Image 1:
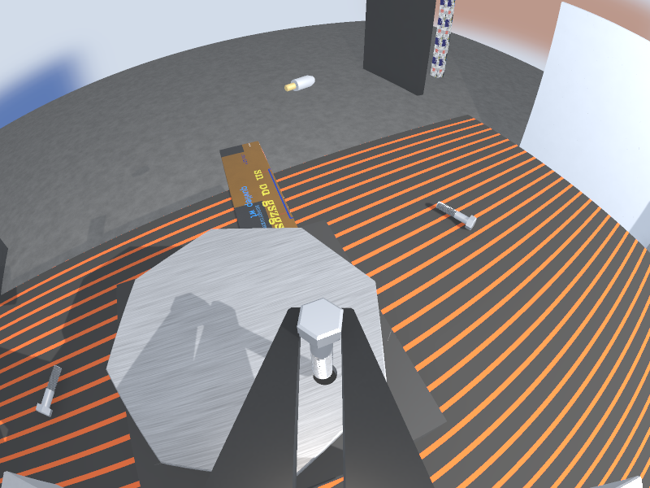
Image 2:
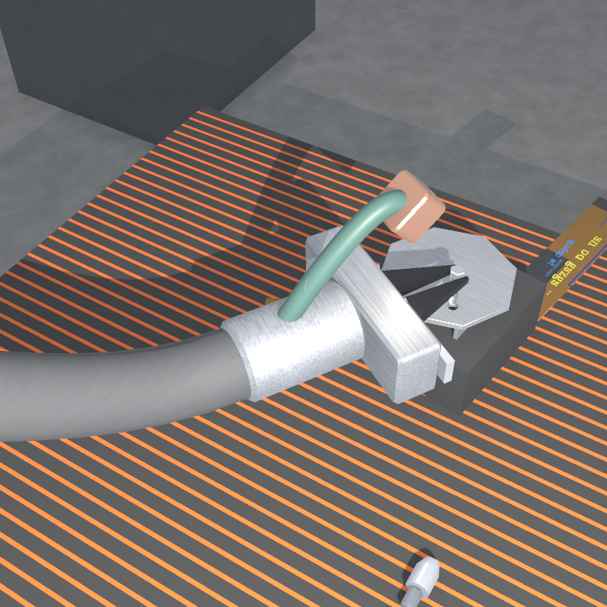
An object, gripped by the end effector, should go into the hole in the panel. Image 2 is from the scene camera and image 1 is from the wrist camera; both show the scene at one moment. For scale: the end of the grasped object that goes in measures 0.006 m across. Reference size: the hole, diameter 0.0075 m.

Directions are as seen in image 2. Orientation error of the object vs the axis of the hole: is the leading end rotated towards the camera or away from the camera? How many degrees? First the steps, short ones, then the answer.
Leading end at (452, 302)
30 mm back along its center line: (457, 271)
If it were straight, that would be at (457, 271)
The difference has a component of 0.4 px away from the camera
At about 1.04 px/mm, that's 0.4 / 1.04 = 0.4 mm
Its tail end leans asin(0.4 / 30) = 1° that way, so its leading end points towards the camera
Final answer: Towards, 1°
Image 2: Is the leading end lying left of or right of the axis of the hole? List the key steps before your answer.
Leading end at (452, 302), hole at (452, 306)
Gap along the axis ≈ 3.5 mm
Pushed straight in, it lands at (451, 305)
Its miss has a component of 1.0 px left
Scale that way ≈ 1.46 px/mm
Offset = 1.0 / 1.46 = 0.7 mm
Final answer: Left
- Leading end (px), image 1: (322, 370)
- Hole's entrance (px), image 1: (324, 373)
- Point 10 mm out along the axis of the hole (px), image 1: (324, 361)
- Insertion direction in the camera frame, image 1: [0.00, 0.67, 0.74]
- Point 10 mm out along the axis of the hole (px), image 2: (454, 296)
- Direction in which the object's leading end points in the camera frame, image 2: [0.01, 0.69, 0.72]
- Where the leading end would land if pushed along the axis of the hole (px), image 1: (322, 374)
